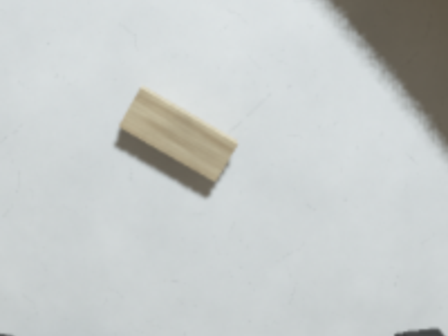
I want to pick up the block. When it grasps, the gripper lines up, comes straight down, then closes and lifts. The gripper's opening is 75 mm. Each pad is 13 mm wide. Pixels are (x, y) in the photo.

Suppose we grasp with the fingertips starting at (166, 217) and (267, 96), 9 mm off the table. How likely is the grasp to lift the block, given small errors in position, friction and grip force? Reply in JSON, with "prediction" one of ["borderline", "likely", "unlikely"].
{"prediction": "borderline"}
